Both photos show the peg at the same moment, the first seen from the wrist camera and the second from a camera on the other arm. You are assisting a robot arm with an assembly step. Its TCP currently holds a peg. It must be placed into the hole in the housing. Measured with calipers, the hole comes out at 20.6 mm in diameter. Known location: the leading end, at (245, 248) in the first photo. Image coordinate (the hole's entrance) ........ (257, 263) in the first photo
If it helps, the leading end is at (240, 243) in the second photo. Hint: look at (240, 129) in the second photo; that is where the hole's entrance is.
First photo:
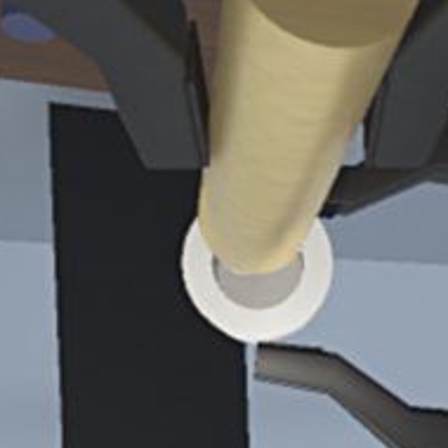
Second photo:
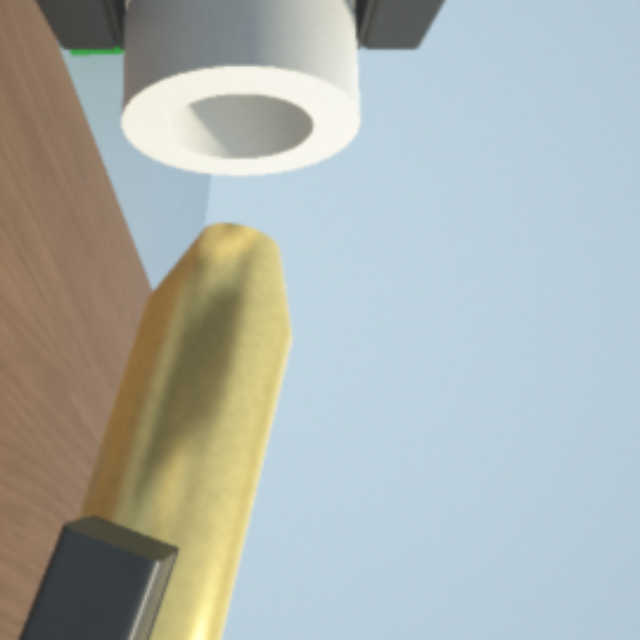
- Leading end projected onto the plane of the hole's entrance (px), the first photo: (249, 261)
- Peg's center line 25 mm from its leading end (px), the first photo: (263, 185)
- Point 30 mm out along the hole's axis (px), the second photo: (242, 339)
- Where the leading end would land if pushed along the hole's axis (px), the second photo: (240, 135)
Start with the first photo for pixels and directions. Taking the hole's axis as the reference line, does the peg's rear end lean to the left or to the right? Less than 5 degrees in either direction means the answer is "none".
Right
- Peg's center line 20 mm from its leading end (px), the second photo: (203, 378)
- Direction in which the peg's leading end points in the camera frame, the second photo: [0.25, -0.91, 0.34]
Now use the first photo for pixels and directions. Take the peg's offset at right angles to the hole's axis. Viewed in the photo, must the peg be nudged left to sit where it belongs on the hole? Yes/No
No
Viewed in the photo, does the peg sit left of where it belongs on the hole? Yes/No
Yes
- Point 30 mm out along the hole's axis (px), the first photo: (250, 235)
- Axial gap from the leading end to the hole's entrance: 16 mm
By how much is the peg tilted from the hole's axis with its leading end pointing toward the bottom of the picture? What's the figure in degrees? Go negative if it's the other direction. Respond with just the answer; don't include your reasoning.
14
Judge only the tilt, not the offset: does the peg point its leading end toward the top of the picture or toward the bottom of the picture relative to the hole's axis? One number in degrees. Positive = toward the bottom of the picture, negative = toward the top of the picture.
14
